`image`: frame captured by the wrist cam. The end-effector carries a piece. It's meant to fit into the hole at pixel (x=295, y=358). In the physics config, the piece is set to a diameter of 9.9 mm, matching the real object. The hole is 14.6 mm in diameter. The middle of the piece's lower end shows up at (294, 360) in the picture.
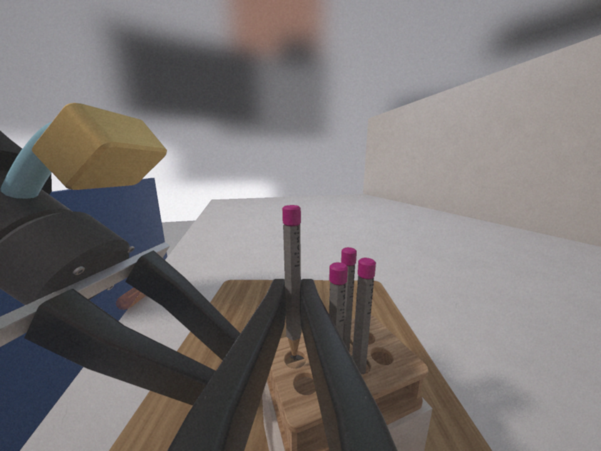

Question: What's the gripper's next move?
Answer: Move the piece 7 mm further from the camera. Then slide it straight in.
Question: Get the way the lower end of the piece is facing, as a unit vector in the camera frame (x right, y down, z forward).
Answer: [0.01, 0.97, 0.26]
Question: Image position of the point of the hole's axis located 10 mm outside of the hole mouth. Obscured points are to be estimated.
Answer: (295, 346)
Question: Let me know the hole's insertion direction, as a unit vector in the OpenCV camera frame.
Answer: [0.00, 0.97, 0.26]
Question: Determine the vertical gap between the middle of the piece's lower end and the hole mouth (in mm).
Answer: 6
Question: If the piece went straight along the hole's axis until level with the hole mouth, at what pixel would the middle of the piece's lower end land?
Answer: (294, 367)
